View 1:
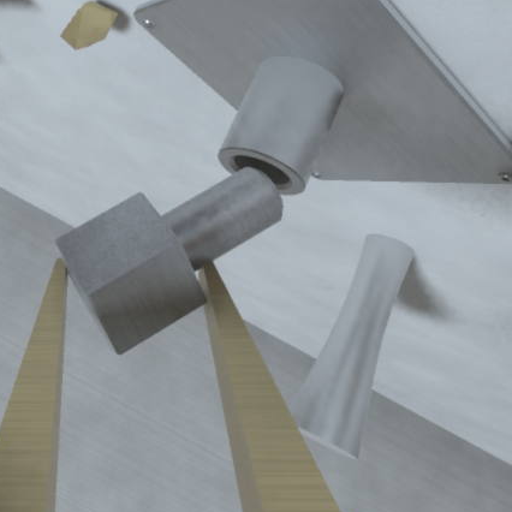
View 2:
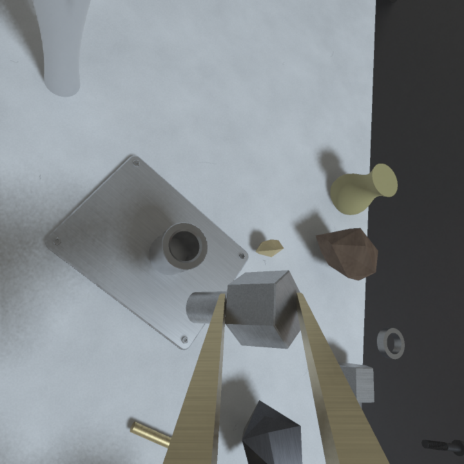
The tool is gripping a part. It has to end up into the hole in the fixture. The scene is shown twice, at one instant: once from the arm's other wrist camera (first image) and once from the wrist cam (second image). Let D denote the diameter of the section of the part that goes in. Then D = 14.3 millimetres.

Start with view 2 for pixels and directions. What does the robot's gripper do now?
Tilt the part's back end 11 degrees toward the top of the picture and 31 degrees to the near side, pivoting on its tip. Shift the part 30.6 mm toward the top of the picture and 10.7 mm to the far side. Then push it straight in.
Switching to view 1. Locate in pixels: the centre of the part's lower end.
(267, 190)
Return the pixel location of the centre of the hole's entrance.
(259, 172)
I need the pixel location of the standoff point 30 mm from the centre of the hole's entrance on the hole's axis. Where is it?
(217, 267)
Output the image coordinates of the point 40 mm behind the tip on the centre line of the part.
(117, 279)
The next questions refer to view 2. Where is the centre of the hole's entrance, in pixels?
(185, 245)
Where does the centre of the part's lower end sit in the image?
(193, 307)
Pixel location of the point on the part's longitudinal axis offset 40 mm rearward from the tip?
(270, 308)
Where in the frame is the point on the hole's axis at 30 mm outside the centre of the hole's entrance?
(205, 234)
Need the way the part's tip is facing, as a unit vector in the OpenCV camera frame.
[-0.85, 0.11, 0.52]
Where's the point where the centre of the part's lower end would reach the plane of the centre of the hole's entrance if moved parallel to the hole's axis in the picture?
(182, 307)
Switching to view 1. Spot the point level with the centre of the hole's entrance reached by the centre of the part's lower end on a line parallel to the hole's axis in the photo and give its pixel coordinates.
(293, 131)
